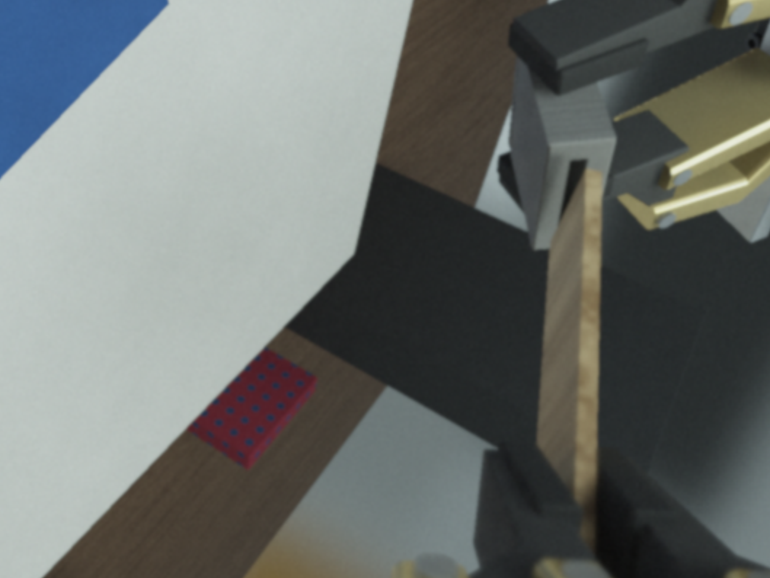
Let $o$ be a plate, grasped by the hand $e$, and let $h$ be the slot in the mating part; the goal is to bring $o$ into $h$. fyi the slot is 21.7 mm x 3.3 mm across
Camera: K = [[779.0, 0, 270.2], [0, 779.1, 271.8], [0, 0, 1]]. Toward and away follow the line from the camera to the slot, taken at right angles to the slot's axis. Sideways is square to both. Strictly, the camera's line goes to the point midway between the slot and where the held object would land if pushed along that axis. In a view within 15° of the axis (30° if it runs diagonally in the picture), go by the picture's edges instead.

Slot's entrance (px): (571, 199)
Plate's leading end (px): (574, 207)
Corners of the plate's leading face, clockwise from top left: (586, 167), (601, 170), (564, 243), (550, 240)
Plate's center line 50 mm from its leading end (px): (563, 448)
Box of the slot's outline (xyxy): [555, 158, 588, 236]
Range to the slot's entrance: 16.3 cm
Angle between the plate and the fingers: 43 deg
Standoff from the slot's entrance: 4 mm
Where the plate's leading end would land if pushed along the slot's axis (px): (570, 192)
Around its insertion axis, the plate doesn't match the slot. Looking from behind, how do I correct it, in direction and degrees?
Counter-clockwise by 10°
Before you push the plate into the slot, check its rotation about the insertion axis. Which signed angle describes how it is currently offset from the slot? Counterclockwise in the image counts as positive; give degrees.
-10°
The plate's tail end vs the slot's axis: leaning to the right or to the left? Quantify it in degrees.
Left, 12 deg
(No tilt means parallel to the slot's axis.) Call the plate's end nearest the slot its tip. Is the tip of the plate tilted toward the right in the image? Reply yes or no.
yes
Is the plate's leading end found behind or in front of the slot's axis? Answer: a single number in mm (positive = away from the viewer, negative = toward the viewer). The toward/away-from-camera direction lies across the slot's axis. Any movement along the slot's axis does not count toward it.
-2
